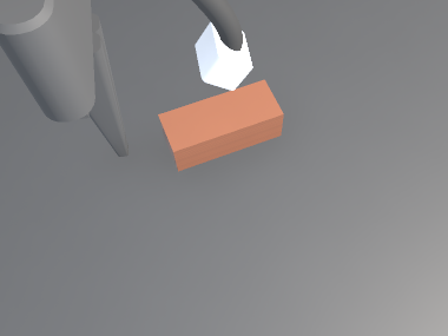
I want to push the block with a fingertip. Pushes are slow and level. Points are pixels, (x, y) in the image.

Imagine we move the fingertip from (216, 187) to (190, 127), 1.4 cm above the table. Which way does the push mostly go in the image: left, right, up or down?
up

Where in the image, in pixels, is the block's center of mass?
(221, 125)

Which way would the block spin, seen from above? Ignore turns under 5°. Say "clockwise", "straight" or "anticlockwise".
clockwise
